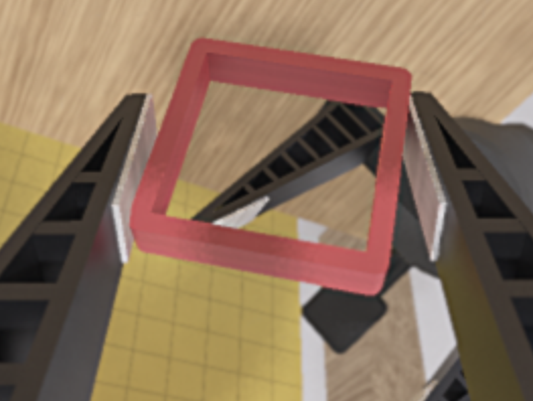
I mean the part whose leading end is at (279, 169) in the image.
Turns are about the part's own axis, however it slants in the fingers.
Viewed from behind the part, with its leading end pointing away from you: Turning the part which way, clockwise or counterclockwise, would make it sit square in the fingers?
counterclockwise
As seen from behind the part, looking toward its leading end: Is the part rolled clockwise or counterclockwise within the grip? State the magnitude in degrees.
12 deg clockwise
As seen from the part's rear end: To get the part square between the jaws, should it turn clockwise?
no
